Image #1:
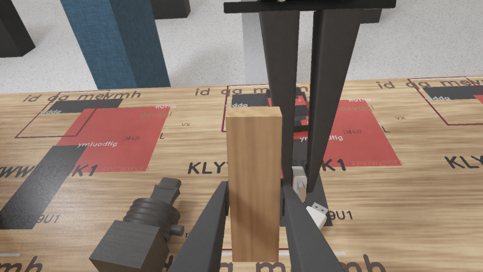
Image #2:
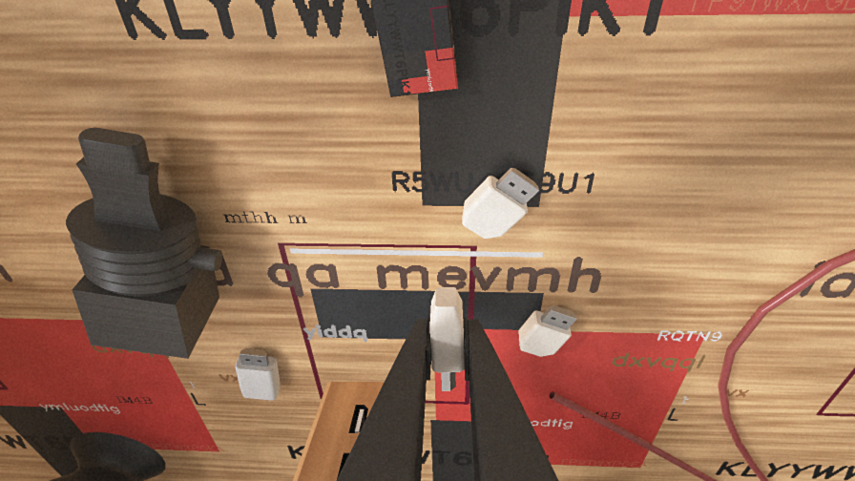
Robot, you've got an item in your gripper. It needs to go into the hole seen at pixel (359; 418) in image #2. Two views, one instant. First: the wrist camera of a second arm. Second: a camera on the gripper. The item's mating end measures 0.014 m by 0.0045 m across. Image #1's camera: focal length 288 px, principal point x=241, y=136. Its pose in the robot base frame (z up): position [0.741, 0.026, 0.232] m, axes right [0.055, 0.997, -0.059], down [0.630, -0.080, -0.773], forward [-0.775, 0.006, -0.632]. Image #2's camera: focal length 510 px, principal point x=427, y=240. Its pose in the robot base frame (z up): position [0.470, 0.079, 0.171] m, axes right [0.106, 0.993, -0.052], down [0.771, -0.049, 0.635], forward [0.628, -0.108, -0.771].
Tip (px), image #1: x=302, y=195
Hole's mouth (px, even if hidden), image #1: x=258, y=210
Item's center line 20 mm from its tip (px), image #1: x=297, y=180
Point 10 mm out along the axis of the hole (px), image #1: x=258, y=202
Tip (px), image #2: x=449, y=377
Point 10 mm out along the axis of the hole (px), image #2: x=357, y=394
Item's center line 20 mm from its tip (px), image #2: x=447, y=325
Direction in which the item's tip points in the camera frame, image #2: [0.05, 0.92, 0.38]
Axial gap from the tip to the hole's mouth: 17.6 mm
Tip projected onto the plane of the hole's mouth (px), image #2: x=449, y=420
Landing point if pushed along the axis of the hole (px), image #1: x=306, y=210
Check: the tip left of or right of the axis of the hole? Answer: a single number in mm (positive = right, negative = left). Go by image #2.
31.0
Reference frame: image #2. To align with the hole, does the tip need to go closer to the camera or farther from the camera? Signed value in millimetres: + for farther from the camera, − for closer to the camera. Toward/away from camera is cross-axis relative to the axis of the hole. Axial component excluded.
3.8
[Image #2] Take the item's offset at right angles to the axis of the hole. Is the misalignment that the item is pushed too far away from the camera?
No
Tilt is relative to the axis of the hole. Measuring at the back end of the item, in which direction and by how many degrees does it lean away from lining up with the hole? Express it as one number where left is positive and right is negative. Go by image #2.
+2°
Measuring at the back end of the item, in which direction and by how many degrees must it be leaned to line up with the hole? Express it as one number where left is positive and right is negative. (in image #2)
-2°
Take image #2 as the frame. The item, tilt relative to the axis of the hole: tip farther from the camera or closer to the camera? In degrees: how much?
1° farther
